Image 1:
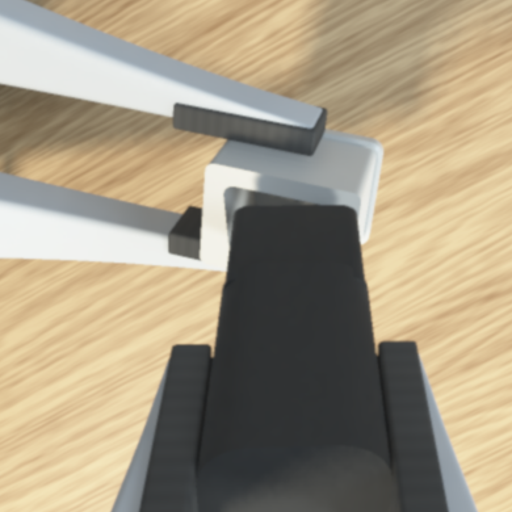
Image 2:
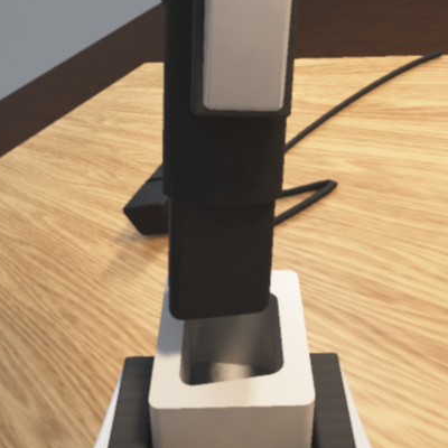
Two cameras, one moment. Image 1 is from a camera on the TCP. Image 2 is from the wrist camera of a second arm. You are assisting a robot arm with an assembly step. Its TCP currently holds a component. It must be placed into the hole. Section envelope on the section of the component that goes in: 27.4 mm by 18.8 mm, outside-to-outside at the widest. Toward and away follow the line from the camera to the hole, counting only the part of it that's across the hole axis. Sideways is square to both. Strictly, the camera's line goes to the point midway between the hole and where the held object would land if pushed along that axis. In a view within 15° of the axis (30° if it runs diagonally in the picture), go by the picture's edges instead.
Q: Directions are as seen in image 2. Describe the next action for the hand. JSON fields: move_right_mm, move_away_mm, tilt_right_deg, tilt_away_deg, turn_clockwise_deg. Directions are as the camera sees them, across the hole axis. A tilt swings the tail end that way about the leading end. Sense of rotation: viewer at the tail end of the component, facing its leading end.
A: {"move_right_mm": 3.1, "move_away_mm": -5.6, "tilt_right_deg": -3, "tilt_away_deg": -14, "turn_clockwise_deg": 5}
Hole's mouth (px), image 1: (277, 230)
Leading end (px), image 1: (295, 237)
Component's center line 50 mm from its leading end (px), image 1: (295, 419)
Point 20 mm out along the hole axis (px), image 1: (252, 280)
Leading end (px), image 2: (216, 288)
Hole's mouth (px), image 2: (232, 329)
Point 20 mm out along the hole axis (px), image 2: (232, 245)
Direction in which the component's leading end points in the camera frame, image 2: [-0.05, 0.97, 0.23]
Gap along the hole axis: 5.9 mm
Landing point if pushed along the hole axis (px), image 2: (216, 310)
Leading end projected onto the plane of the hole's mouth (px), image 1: (301, 224)

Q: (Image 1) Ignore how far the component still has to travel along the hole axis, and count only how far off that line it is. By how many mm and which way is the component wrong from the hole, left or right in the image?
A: 4.5 mm right

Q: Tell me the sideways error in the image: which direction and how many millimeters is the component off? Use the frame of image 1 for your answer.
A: Right, 4.5 mm
